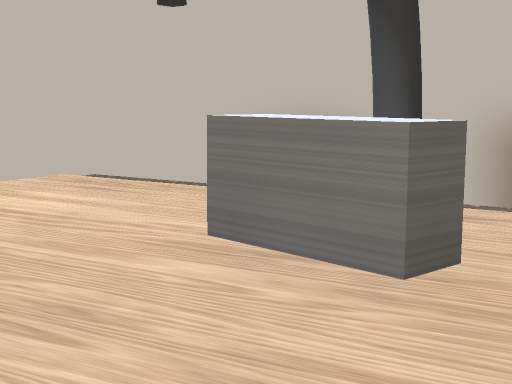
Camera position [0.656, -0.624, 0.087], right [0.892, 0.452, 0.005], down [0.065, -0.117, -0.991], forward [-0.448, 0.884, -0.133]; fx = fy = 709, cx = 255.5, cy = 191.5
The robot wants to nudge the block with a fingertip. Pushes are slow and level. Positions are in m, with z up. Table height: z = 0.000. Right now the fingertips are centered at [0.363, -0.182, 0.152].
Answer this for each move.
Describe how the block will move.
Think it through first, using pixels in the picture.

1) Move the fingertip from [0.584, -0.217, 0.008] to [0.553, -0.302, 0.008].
Center of mass: [324, 183]
Path: [467, 237] to [368, 262]
Looking along the push, its line passes 0.062 m left of the center of mass.
Pushing on the left turns it clockwise.
Answer: It slides, and turns clockwise by about 50° (seen from above).
